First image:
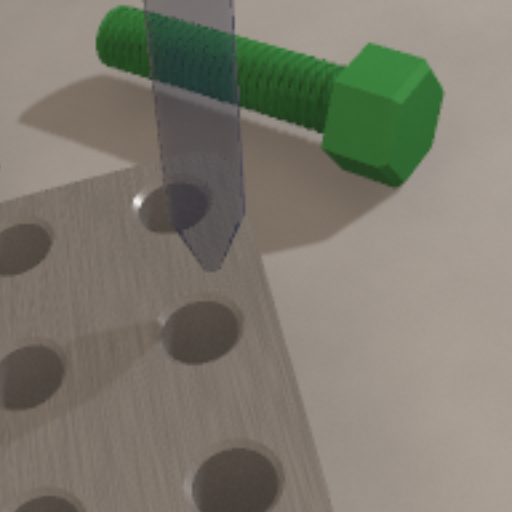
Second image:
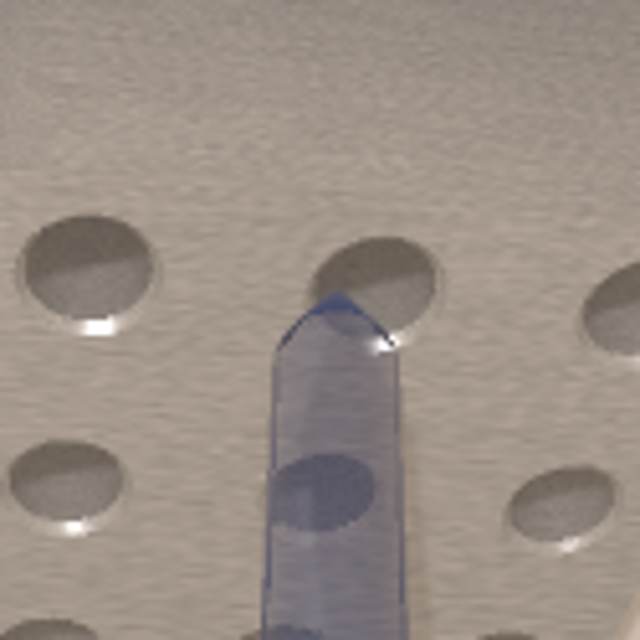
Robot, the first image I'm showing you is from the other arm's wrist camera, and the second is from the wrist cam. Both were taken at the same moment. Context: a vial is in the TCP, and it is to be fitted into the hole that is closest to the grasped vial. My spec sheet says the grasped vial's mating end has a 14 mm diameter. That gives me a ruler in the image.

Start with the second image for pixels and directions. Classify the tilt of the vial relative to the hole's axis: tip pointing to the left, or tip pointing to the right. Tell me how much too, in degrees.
Right, 6°
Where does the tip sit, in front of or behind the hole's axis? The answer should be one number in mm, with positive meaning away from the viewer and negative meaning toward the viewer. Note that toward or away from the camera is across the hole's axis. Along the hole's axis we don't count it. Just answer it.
-7.3
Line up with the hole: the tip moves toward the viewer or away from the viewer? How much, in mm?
Away, 7.3 mm
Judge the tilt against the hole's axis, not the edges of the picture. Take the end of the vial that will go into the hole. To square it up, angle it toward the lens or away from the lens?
Toward the lens
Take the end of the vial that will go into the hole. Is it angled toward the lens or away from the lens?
Away from the lens
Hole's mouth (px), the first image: [198, 327]
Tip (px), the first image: [211, 266]
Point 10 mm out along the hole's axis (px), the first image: [188, 294]
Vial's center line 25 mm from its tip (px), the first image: [201, 152]
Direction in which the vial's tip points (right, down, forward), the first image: [0.00, 0.72, 0.70]
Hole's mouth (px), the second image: [376, 297]
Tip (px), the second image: [336, 303]
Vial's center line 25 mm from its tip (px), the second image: [335, 435]
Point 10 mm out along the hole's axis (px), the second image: [387, 354]
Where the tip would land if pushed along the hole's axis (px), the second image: [328, 257]
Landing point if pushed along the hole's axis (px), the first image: [219, 293]
